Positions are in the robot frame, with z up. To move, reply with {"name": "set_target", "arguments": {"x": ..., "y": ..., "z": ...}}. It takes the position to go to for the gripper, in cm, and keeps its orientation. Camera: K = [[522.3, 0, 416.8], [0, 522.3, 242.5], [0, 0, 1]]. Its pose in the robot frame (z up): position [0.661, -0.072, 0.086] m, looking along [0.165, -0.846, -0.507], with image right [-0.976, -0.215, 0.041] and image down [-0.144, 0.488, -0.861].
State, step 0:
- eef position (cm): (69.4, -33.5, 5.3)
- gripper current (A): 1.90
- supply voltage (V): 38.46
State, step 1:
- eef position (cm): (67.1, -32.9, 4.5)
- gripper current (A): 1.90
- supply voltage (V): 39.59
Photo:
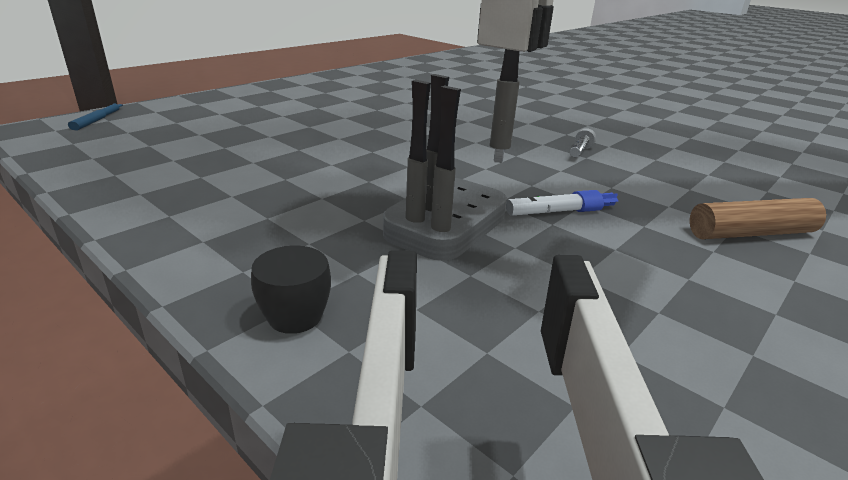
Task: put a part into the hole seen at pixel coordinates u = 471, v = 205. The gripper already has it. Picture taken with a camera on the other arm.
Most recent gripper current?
1.90 A
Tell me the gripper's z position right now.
4.5
